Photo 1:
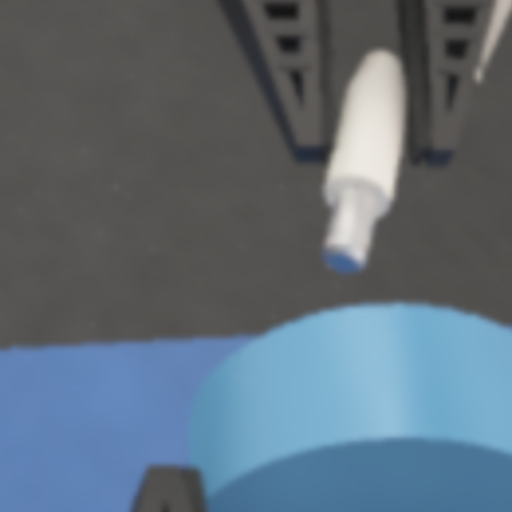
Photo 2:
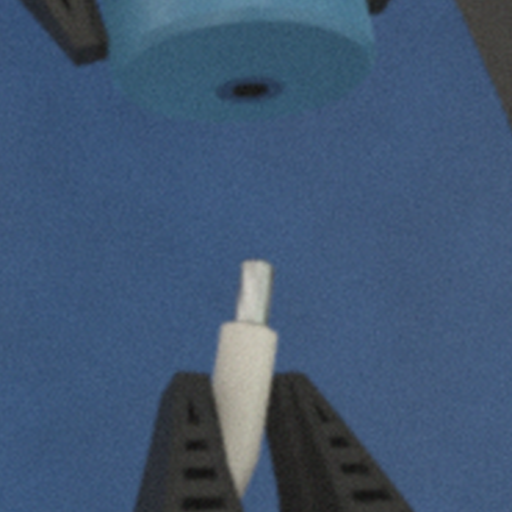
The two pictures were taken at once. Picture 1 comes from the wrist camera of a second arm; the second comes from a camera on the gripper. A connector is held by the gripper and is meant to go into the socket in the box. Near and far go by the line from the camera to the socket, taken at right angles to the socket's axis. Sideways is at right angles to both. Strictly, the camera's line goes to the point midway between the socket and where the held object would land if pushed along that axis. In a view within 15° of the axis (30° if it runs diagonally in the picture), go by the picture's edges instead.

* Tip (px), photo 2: (258, 262)

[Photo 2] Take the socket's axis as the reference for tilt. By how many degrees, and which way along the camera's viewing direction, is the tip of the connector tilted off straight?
9.4° away from the camera

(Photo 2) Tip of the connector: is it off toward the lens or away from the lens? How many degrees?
Away from the lens, 9.4°
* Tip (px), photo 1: (343, 262)
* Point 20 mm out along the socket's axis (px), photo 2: (263, 212)
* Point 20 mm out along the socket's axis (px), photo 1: (341, 301)
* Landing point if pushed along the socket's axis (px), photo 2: (241, 93)

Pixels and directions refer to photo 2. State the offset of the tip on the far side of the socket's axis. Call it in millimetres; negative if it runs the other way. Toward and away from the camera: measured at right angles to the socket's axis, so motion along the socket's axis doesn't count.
0.9
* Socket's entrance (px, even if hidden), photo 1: (349, 442)

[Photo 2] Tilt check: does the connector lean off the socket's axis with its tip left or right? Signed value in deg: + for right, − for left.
10.5

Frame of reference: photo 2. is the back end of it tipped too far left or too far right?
left
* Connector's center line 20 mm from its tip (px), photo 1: (367, 148)
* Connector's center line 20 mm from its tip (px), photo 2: (240, 390)
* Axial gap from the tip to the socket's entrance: 27.4 mm
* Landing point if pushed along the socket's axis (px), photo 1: (355, 449)

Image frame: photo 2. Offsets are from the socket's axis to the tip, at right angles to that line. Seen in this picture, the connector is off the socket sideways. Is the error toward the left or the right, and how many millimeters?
Toward the left, 1.5 mm

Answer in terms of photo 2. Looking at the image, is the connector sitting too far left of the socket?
Yes
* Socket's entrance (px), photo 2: (249, 90)

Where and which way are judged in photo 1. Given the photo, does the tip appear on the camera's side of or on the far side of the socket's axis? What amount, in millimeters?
1.6 mm to the far side

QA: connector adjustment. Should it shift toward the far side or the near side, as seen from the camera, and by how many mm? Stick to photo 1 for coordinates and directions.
Near side, 1.6 mm
